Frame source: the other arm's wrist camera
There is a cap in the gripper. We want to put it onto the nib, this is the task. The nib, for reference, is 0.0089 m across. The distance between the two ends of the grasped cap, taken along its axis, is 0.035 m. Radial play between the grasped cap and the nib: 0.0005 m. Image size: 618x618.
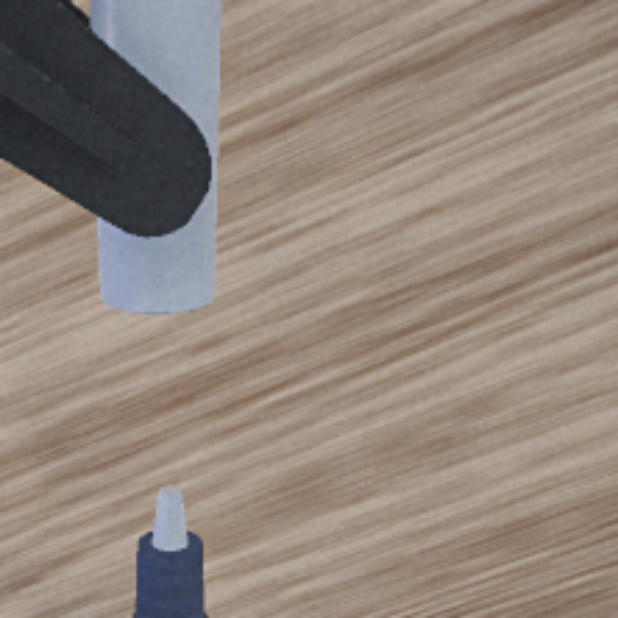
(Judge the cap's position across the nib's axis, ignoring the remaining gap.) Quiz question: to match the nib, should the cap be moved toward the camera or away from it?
Toward it

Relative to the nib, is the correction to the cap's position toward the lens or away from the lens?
Toward the lens

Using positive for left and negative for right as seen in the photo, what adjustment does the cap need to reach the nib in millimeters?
-1.4 mm

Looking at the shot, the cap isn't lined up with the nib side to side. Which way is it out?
Left
